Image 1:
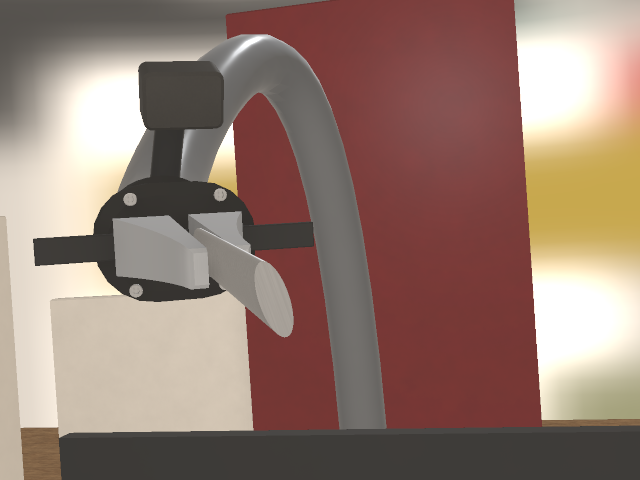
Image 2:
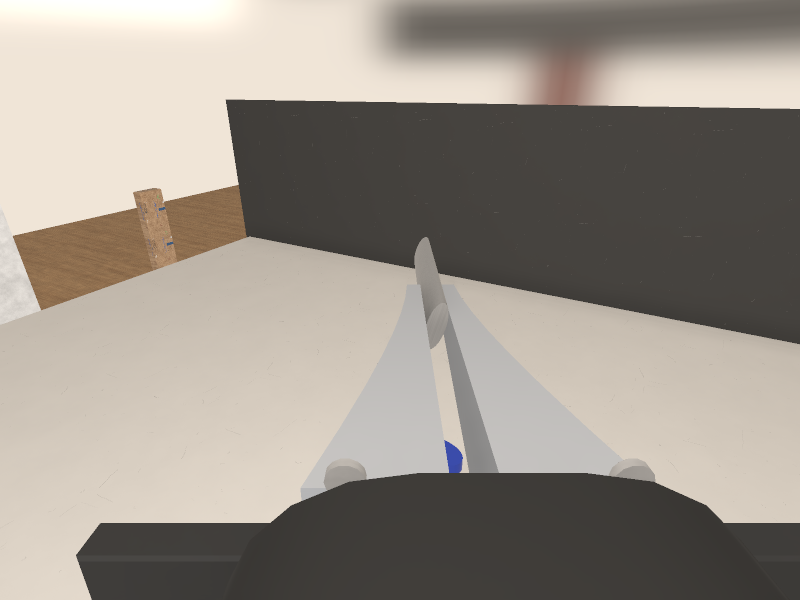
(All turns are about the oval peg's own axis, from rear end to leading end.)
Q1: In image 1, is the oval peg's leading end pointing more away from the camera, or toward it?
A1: Toward

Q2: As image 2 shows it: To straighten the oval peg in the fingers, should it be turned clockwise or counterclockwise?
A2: Counterclockwise

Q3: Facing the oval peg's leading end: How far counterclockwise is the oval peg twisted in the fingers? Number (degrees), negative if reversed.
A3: 17
